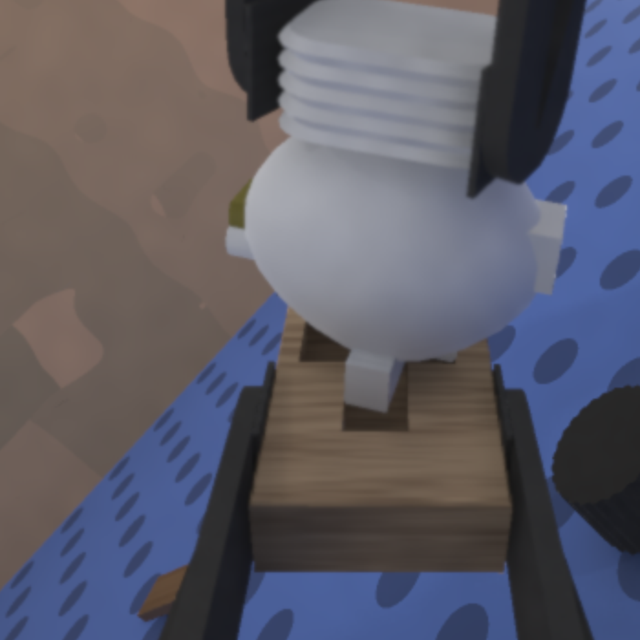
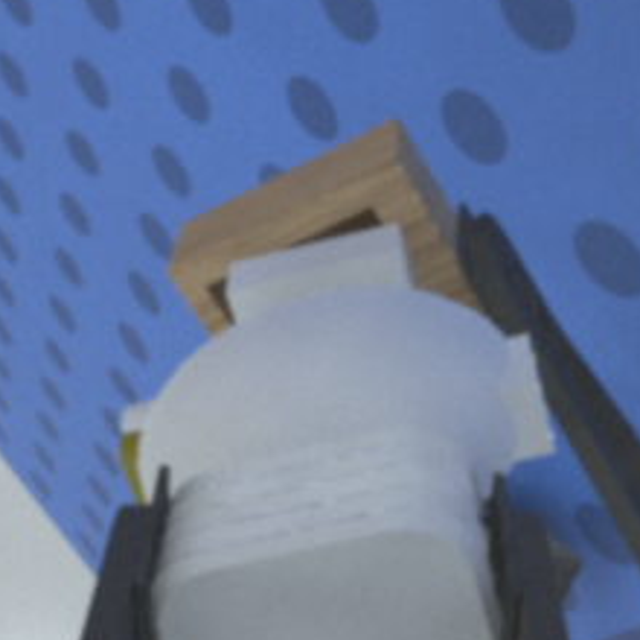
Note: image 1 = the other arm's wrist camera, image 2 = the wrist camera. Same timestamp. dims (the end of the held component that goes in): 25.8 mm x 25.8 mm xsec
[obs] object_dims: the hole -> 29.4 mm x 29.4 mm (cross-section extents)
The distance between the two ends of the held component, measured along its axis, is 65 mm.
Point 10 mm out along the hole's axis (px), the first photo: [377, 327]
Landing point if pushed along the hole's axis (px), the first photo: [384, 364]
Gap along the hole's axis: 0.7 mm

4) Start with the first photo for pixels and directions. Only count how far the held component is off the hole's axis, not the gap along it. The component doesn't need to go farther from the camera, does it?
No, it doesn't.

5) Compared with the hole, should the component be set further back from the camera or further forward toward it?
Further forward

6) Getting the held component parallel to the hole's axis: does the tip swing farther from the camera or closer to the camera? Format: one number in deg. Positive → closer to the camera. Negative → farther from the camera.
0.1
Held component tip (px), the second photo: [337, 311]
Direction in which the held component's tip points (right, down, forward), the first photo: [-0.08, 0.89, 0.45]
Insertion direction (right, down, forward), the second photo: [0.02, -0.37, 0.93]
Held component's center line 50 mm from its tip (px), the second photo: [330, 538]
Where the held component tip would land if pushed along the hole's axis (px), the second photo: [337, 309]

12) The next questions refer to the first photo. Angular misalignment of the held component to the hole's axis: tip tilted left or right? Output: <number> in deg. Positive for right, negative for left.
-2.3
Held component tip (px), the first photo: [384, 361]
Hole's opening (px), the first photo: [377, 370]
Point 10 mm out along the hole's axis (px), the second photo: [331, 358]
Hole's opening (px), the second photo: [334, 320]

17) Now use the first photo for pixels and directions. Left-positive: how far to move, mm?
1.3 mm

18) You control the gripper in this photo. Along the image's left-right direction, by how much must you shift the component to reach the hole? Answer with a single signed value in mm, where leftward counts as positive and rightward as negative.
+1.3 mm

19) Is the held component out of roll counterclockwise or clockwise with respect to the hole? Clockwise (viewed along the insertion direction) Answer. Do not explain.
Clockwise

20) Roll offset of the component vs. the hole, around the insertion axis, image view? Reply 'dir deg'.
cw 14.3
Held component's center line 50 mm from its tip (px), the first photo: [402, 119]
